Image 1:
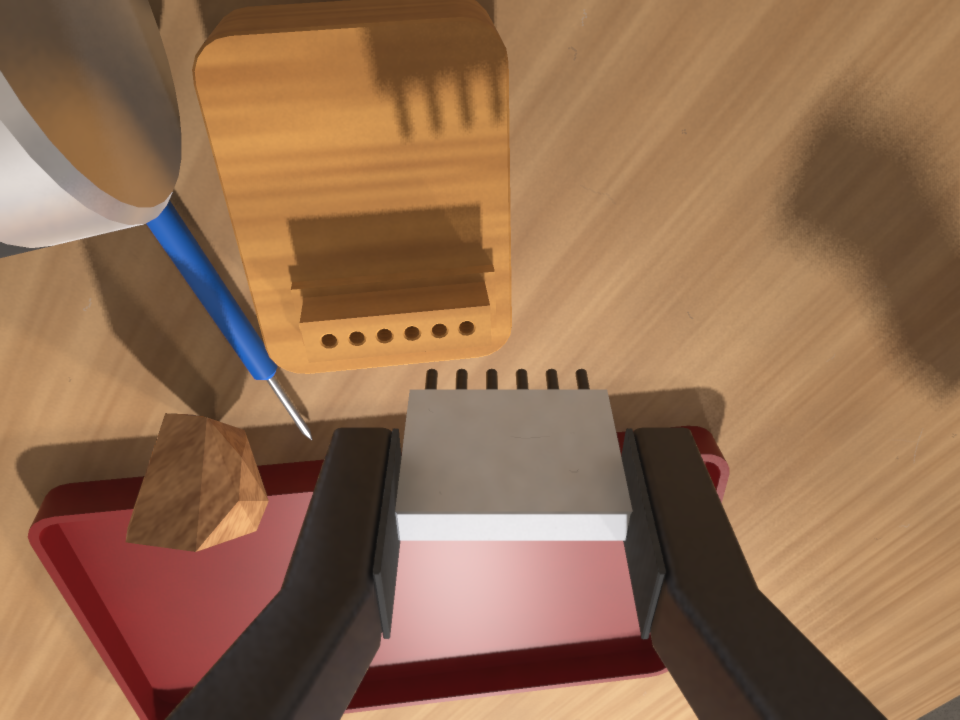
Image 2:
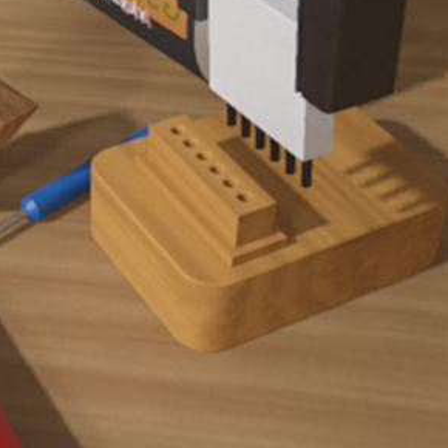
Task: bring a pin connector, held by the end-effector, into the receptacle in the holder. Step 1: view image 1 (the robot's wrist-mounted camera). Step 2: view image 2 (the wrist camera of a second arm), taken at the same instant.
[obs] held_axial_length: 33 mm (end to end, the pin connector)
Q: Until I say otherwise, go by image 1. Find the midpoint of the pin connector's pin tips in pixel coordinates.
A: (506, 373)

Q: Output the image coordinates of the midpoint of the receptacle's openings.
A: (398, 334)

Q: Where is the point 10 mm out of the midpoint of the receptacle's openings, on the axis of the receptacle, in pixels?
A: (399, 367)

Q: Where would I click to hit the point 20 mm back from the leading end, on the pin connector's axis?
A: (510, 459)

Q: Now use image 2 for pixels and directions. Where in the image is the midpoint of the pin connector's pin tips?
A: (267, 153)

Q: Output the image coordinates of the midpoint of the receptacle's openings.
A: (210, 162)

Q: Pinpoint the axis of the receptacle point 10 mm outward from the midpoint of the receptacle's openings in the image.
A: (213, 122)

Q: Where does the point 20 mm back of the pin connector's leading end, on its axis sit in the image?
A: (269, 58)

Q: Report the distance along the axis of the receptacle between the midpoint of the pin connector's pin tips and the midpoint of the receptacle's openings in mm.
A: 14.4 mm

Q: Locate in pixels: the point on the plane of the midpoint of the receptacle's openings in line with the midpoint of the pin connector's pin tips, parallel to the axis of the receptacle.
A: (260, 212)

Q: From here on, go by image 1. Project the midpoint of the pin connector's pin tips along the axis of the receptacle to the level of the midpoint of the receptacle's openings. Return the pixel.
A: (495, 325)

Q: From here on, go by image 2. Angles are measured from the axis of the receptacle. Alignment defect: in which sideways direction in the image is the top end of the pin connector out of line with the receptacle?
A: Left

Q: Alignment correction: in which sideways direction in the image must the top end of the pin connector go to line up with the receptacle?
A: Right

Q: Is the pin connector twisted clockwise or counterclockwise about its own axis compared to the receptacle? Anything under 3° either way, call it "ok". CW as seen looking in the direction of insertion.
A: ok

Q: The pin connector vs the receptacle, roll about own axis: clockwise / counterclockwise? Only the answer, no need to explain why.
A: clockwise

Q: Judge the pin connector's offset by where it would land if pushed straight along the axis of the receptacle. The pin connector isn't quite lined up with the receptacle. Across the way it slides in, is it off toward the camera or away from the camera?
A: toward

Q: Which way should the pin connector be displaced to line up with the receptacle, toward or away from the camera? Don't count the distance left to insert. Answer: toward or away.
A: away

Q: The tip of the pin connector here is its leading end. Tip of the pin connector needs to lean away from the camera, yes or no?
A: Yes

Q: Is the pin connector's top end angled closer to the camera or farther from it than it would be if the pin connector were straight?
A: It's angled farther from the camera.

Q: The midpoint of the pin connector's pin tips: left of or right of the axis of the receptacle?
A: right

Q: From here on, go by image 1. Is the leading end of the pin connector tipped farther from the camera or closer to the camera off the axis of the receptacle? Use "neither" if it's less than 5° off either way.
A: neither
